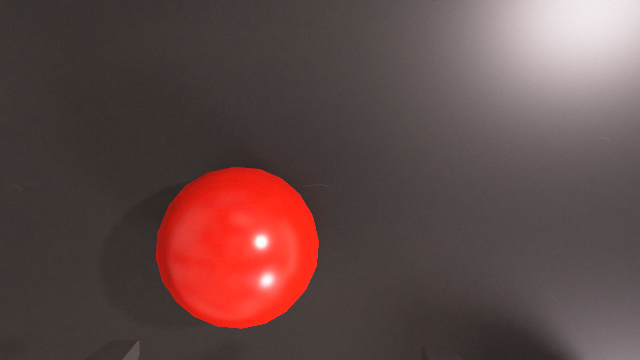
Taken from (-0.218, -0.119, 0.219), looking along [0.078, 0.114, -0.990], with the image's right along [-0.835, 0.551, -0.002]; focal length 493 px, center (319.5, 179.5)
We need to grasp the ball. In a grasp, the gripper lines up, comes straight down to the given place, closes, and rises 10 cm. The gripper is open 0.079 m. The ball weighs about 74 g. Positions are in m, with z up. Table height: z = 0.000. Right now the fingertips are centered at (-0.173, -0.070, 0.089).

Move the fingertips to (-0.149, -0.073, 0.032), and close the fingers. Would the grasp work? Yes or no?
No

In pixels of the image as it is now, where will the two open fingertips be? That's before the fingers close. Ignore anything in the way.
(140, 306) and (339, 309)

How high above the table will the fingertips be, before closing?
0.032 m

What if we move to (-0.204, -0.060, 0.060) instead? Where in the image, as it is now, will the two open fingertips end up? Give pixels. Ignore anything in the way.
(264, 282) and (500, 286)

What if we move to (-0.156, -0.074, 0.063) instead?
(122, 328) and (359, 332)
